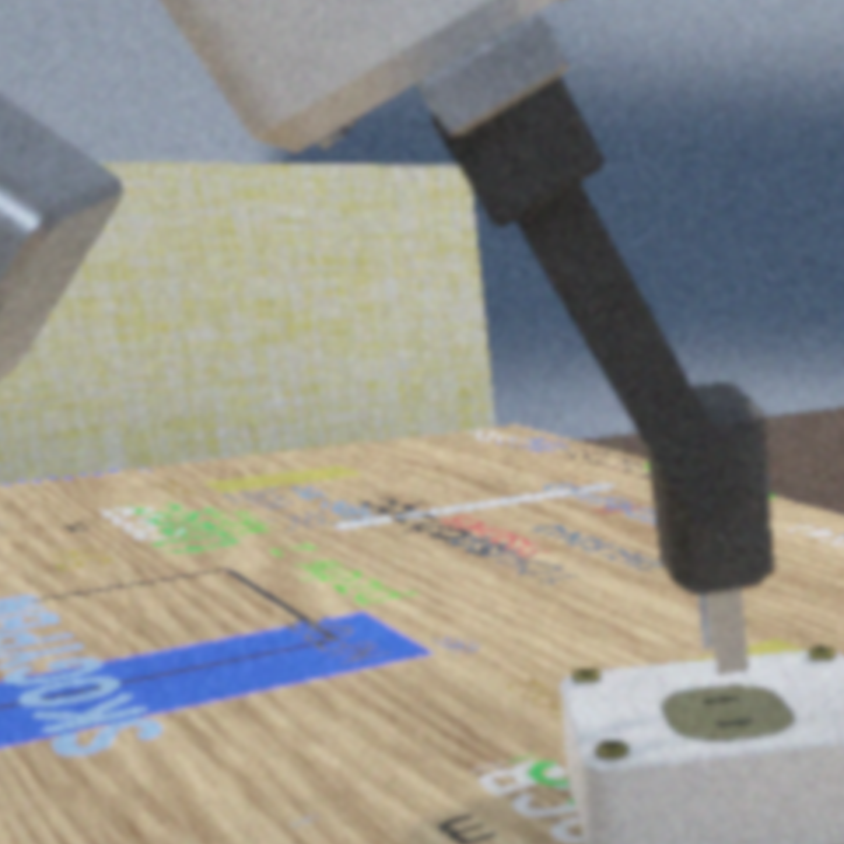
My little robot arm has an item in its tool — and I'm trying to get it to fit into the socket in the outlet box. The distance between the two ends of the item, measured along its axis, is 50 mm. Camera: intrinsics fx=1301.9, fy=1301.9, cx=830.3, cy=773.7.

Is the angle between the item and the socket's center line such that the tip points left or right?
Right
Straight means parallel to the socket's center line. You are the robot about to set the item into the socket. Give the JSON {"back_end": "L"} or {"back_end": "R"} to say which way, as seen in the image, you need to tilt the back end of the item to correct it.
{"back_end": "R"}
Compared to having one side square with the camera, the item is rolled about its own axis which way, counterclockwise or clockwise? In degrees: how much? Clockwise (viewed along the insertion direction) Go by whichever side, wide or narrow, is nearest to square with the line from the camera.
10.2° counterclockwise
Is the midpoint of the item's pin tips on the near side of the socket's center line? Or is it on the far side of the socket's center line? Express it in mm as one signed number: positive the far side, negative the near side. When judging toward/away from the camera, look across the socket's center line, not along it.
2
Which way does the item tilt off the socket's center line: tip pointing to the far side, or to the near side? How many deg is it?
5.0° to the far side
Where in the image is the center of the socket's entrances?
[726, 711]
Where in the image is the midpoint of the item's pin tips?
[725, 659]
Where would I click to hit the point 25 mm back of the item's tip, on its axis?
[713, 535]
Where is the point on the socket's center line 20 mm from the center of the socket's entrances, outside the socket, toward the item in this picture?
[723, 611]
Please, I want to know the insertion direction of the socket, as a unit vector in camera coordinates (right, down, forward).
[0.00, 0.91, 0.41]
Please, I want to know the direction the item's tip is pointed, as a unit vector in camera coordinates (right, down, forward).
[0.04, 0.87, 0.49]
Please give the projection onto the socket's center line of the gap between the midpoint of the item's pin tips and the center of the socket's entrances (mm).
10
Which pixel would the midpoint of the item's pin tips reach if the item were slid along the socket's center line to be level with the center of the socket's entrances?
[726, 706]
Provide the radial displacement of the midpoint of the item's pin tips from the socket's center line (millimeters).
2
